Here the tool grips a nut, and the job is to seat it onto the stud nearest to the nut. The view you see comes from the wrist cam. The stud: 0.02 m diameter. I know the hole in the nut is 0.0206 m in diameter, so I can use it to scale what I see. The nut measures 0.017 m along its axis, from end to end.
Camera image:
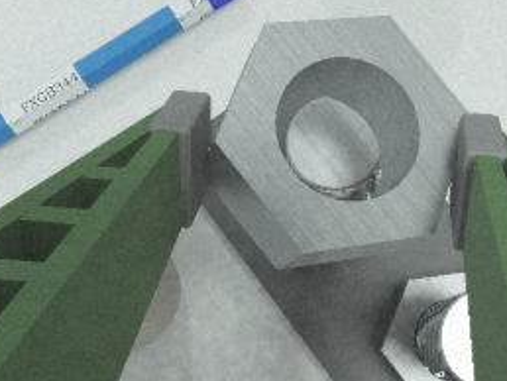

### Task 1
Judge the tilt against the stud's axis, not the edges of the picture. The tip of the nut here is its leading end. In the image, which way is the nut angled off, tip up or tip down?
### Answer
Tip down
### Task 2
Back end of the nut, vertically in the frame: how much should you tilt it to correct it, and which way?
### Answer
3°, down
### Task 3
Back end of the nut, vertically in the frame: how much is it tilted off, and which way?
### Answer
3°, up
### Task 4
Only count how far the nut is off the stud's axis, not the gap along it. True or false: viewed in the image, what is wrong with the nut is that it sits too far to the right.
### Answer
False
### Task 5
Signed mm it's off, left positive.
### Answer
2.0 mm
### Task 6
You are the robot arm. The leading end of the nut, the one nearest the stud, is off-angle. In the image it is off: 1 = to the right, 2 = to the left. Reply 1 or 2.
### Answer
2
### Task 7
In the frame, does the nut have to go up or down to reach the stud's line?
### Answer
It has to go up in the frame.
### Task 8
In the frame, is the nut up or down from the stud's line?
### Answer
It's down from the line in the frame.
